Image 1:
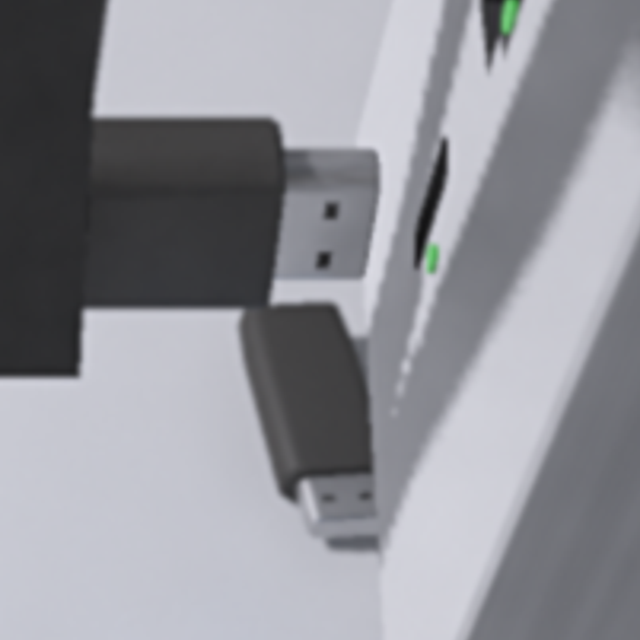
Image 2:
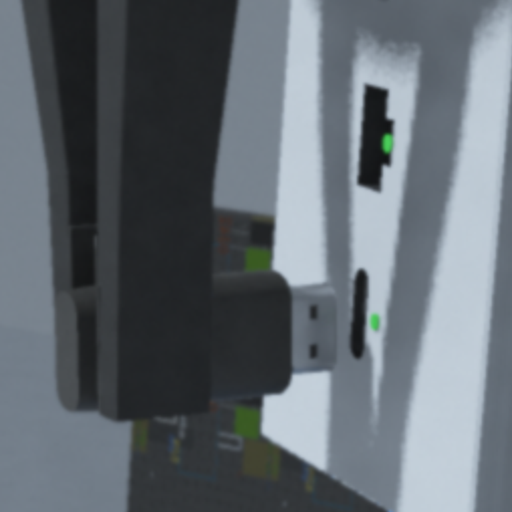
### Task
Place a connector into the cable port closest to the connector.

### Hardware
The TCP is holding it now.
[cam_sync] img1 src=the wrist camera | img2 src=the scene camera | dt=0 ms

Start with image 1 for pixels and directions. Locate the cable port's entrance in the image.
(430, 204)
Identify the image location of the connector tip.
(369, 214)
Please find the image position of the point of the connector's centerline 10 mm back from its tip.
(221, 215)
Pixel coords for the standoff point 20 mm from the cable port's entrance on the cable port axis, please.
(134, 174)
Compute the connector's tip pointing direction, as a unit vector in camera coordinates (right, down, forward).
[1.00, 0.00, 0.00]
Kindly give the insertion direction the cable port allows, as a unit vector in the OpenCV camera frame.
[1.00, 0.10, 0.00]
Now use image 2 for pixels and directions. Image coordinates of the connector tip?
(328, 326)
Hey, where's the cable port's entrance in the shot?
(359, 313)
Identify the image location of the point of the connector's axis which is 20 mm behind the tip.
(174, 341)
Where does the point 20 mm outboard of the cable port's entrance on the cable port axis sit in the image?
(201, 314)
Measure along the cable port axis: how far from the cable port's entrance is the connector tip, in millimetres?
4 mm
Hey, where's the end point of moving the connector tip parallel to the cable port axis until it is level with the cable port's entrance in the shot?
(358, 326)
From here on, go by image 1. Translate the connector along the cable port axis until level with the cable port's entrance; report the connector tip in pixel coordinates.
(425, 220)
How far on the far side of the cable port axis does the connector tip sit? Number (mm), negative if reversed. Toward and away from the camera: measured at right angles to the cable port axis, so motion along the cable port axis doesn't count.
1
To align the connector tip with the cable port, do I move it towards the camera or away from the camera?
towards
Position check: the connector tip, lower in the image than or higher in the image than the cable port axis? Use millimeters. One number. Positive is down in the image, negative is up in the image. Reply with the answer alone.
1
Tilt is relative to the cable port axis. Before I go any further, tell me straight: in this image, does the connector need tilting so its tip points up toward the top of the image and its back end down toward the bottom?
No
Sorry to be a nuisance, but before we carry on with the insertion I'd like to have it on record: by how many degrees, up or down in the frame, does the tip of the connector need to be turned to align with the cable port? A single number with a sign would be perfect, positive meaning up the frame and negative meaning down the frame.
-5.8°
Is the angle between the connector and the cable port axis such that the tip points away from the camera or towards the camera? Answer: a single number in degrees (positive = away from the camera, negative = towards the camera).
0.4
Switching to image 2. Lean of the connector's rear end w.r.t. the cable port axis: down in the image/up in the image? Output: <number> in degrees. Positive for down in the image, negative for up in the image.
4.5
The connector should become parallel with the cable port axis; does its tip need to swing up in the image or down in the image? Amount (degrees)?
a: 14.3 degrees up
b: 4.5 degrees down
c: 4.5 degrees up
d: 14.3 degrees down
b
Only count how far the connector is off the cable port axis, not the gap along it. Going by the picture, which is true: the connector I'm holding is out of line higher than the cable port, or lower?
lower
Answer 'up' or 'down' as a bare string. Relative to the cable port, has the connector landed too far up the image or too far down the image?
down
